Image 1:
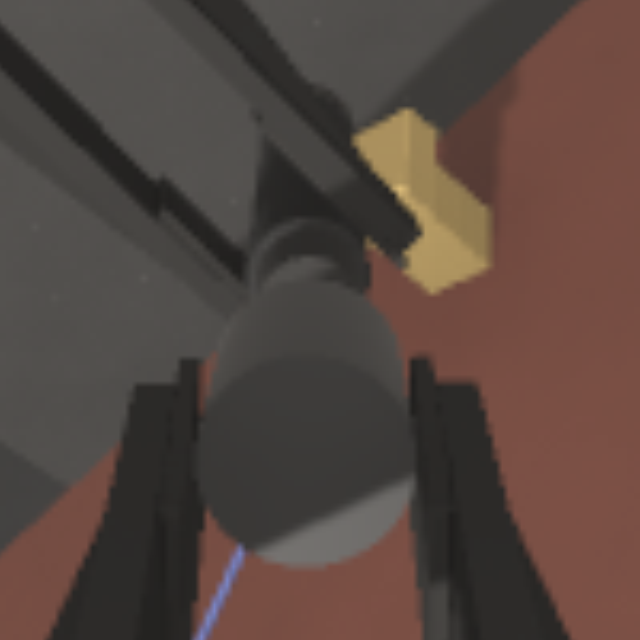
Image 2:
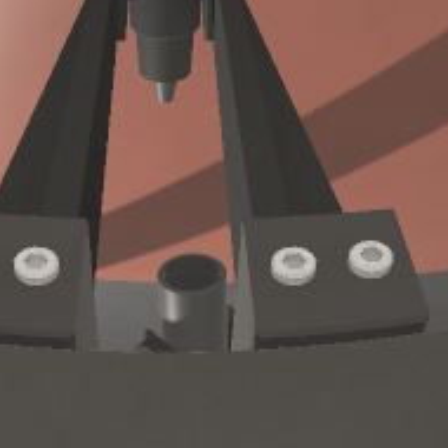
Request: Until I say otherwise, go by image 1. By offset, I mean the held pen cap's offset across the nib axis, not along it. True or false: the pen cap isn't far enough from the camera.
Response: True
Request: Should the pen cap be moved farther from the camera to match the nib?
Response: Yes
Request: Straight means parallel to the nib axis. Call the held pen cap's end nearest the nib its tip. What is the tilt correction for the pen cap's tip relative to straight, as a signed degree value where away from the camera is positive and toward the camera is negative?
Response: -4.7°
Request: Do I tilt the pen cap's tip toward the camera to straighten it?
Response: Yes.
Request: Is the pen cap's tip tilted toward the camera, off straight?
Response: No.
